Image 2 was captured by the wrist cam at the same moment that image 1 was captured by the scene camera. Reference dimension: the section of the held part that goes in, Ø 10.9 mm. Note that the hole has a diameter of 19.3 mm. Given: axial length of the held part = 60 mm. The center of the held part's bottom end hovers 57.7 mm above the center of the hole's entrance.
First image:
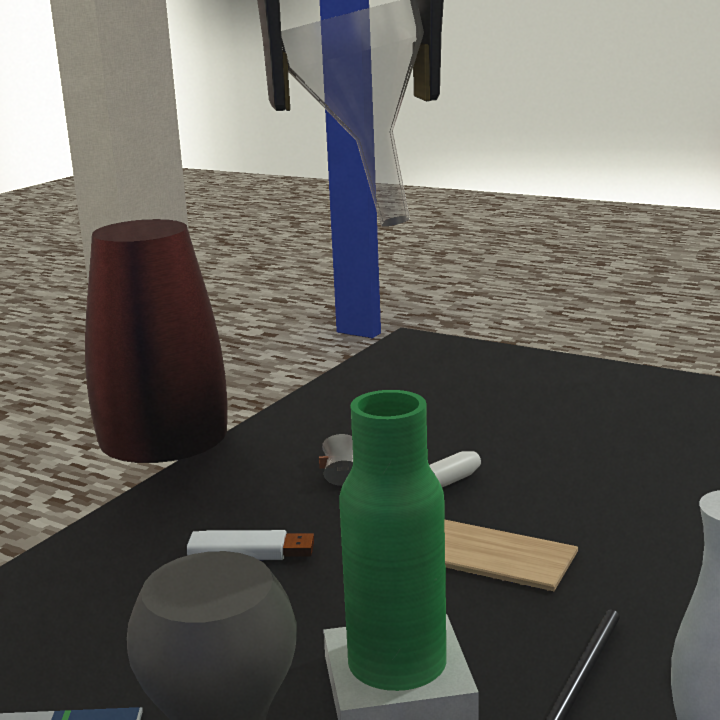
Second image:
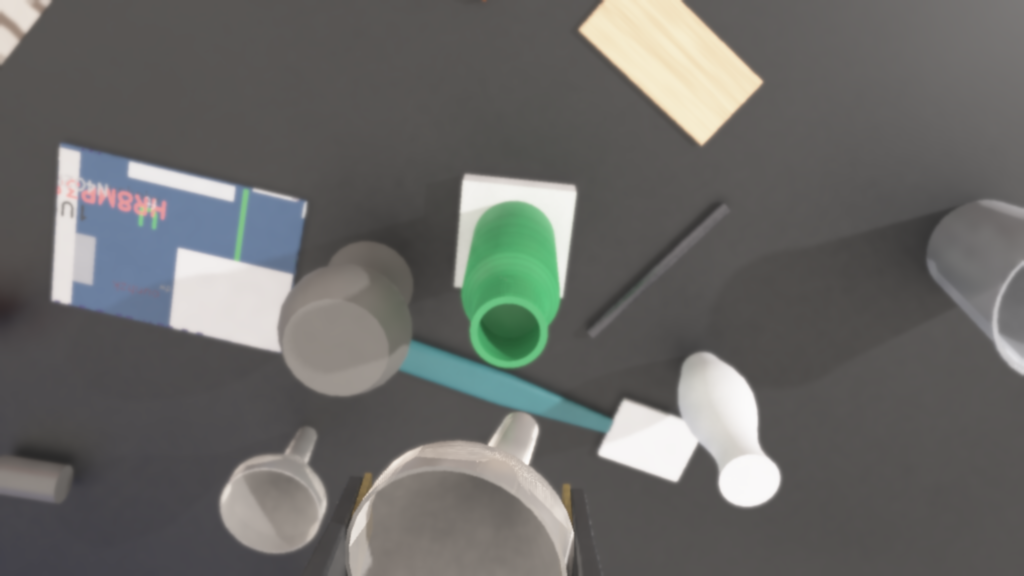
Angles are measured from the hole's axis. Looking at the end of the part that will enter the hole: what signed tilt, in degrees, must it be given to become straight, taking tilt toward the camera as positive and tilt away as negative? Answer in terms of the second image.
5°
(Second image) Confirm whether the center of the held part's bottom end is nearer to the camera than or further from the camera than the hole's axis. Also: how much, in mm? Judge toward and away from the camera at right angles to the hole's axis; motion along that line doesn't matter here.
0.1 mm further
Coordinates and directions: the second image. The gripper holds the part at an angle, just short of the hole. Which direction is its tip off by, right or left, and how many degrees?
Right, 11 degrees
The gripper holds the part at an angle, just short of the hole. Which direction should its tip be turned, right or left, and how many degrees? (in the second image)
Left, 11 degrees
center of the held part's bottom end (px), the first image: (395, 222)
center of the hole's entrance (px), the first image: (388, 404)
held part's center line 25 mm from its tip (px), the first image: (375, 138)
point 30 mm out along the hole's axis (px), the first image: (385, 312)
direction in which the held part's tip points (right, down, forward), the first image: [0.24, 0.92, 0.30]
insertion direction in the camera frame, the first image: [0.04, 0.94, 0.35]
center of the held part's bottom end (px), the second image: (520, 428)
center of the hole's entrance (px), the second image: (508, 332)
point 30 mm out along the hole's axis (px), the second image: (506, 376)
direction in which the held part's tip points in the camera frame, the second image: [0.20, -0.26, 0.94]
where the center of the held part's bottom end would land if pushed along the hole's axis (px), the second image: (521, 333)
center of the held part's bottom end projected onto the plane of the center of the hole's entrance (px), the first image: (400, 402)
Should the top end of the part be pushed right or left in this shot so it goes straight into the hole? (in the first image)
Right.
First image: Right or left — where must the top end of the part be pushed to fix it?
It must be pushed to the right.
